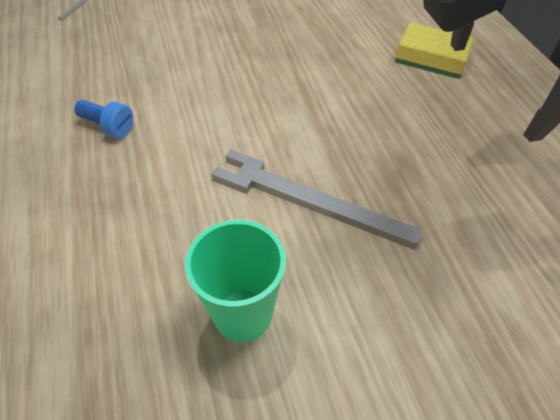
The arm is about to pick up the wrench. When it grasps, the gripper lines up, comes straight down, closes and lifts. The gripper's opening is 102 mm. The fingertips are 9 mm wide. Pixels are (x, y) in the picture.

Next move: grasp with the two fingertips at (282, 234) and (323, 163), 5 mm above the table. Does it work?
Yes
